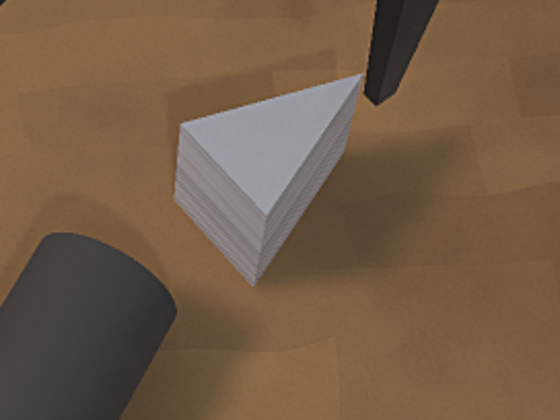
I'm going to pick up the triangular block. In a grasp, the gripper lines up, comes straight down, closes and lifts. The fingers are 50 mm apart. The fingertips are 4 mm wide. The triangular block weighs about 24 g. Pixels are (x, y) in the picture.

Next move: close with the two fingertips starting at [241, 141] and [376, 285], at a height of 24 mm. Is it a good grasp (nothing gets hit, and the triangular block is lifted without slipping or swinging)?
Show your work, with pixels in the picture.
Way in: a finger hits the triangular block at [247, 106].
Answer: No
